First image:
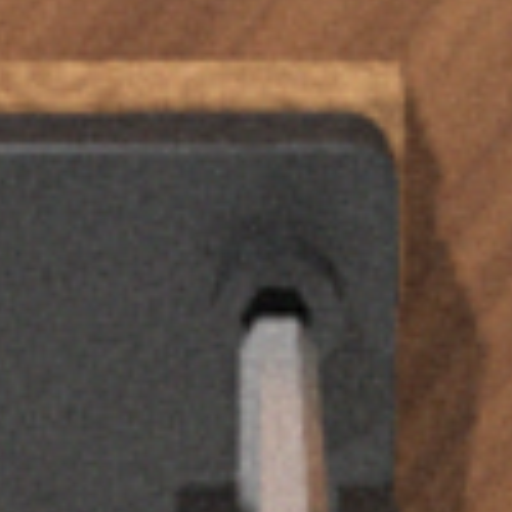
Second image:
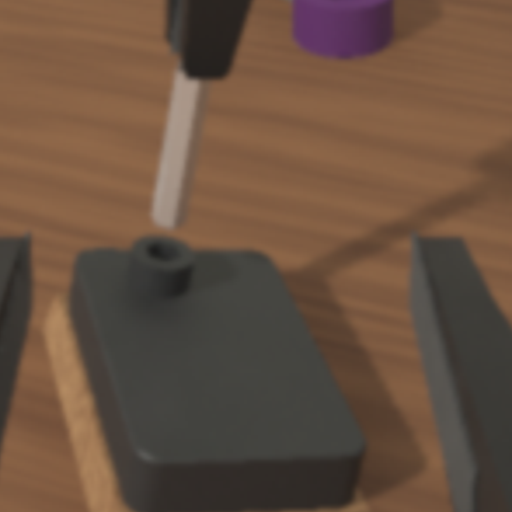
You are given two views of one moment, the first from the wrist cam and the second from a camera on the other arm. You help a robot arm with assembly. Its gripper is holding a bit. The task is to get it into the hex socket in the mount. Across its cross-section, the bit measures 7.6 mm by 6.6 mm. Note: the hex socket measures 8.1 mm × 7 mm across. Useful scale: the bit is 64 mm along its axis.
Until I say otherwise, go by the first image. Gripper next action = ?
It's lined up and straight, so push it straight in.
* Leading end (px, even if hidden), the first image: (277, 347)
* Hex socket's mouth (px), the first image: (277, 318)
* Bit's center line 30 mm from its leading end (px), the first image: (282, 488)
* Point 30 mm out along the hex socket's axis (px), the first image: (282, 449)
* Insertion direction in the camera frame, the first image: [-0.02, -0.27, 0.96]
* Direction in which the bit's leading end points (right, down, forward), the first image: [-0.02, -0.27, 0.96]
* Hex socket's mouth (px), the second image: (163, 251)
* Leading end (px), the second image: (168, 221)
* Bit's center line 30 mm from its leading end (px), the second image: (190, 94)
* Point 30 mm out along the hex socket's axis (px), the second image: (185, 126)
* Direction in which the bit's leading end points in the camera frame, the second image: [-0.16, 0.94, 0.30]
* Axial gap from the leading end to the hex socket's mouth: 7.4 mm
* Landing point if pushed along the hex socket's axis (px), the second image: (163, 252)
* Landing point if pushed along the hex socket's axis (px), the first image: (276, 318)
